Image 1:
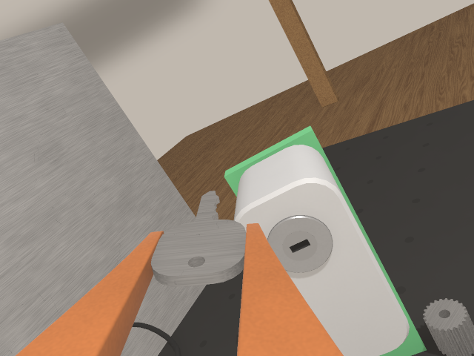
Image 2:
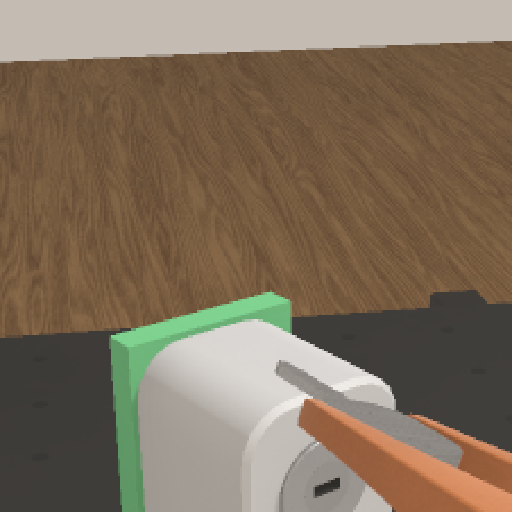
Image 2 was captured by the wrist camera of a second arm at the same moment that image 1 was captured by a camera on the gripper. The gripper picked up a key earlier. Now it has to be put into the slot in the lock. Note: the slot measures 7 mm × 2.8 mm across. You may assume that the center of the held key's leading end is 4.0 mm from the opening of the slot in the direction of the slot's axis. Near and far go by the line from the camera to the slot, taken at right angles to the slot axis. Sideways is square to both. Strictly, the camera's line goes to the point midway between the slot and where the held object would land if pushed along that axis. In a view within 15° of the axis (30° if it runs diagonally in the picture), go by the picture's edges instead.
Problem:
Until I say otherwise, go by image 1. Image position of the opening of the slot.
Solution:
(299, 245)
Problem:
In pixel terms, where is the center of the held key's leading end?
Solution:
(212, 193)
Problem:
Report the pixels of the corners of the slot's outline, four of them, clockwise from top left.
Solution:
(289, 247), (307, 238), (310, 244), (292, 253)
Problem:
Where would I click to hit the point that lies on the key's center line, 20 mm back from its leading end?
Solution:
(206, 226)
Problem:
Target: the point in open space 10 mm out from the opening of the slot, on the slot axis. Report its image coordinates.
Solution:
(303, 262)
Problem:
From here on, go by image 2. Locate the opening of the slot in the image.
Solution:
(327, 487)
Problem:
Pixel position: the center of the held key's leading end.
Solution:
(280, 366)
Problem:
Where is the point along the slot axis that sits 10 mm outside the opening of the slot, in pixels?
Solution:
(358, 506)
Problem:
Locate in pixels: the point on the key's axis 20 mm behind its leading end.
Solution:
(348, 408)
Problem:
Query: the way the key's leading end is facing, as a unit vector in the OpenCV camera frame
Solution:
[-0.59, -0.42, 0.69]
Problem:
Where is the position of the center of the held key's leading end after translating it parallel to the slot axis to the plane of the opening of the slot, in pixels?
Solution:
(267, 359)
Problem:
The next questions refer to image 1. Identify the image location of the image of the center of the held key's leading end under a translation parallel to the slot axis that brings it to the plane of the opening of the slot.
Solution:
(214, 188)
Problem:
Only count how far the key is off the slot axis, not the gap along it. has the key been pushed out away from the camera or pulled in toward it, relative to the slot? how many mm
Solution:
pulled in toward the camera, 21.8 mm
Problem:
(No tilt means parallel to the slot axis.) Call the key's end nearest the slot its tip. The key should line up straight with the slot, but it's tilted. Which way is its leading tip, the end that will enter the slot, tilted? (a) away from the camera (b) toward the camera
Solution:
b
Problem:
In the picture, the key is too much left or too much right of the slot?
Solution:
Too much left
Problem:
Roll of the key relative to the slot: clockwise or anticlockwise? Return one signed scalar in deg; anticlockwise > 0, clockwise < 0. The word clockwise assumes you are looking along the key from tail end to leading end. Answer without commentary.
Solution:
-23
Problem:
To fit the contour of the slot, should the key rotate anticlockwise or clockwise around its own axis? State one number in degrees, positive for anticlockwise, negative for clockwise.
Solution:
+23
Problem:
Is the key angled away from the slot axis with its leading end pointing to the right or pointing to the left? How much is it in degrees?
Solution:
left, 1°
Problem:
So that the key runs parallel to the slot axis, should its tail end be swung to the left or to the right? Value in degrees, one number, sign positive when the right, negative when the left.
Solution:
-1
